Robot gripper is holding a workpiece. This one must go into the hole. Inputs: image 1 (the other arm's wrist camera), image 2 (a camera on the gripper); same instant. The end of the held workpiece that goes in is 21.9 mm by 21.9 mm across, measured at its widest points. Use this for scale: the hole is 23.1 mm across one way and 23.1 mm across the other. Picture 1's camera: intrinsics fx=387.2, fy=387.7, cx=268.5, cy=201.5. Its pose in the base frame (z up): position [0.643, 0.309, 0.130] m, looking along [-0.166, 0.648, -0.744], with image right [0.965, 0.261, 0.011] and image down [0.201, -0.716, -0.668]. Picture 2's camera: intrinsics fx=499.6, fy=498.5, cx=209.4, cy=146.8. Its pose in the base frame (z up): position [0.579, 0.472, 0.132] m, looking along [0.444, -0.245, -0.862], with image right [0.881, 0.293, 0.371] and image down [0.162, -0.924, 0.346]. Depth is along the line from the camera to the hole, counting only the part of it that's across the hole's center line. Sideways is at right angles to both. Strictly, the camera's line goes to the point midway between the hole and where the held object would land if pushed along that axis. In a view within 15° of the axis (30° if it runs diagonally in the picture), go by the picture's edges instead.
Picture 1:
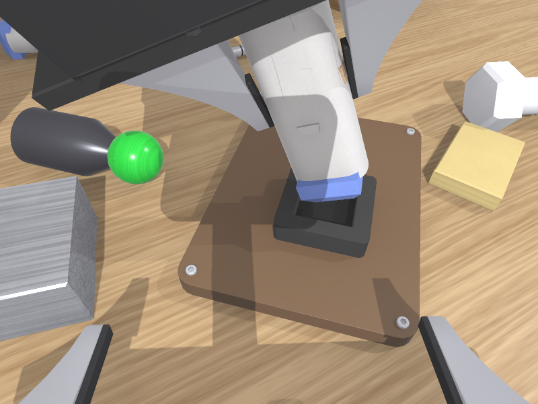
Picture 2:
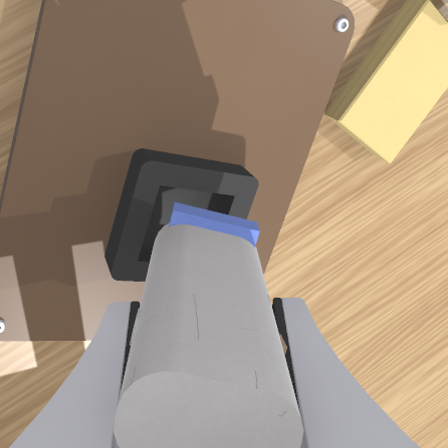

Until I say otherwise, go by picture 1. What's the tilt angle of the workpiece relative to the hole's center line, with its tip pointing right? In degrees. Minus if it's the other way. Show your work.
Tip at [337, 187]
50 mm back along its center line: [297, 64]
If it were straight, that would be at [361, 65]
The difference has a component of 64.8 px left
At about 3.4 px/mm, that's 64.8 / 3.4 = 19.1 mm
Its rear end leans asin(19.1 / 50) = 22° that way, so its tip points right
Answer: +22
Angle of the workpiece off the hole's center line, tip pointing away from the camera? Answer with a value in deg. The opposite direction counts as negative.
-3
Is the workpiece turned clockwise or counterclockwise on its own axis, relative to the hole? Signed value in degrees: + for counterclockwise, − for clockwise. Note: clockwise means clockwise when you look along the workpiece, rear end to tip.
+2
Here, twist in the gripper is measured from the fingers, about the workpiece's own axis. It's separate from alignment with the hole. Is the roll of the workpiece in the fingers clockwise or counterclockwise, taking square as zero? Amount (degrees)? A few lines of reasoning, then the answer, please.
Across its tip, its midline runs from [318, 189] to [356, 185]
Square in the fingers, that would run from [318, 192] to [355, 181]
So it's rolled about 16° clockwise
Answer: clockwise, 16 degrees
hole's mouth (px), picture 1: [327, 199]
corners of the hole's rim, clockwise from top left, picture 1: [304, 174], [360, 184], [353, 227], [292, 214]
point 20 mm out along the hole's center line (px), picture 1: [334, 161]
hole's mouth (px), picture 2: [186, 227]
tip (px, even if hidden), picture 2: [205, 242]
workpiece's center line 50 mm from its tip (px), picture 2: [207, 360]
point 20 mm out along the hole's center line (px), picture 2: [213, 267]
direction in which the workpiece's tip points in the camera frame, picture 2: [-0.02, -0.22, 0.98]
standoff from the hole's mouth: 7.6 mm
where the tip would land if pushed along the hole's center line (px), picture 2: [195, 229]
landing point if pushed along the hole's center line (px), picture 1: [334, 200]
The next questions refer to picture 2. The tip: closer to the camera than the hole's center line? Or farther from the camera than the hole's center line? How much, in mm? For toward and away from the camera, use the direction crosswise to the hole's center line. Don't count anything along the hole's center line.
farther, 2.0 mm
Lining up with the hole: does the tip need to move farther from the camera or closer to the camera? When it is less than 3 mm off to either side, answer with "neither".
neither
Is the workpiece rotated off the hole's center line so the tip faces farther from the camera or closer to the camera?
farther
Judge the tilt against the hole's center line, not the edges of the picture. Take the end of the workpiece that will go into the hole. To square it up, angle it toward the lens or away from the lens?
Toward the lens
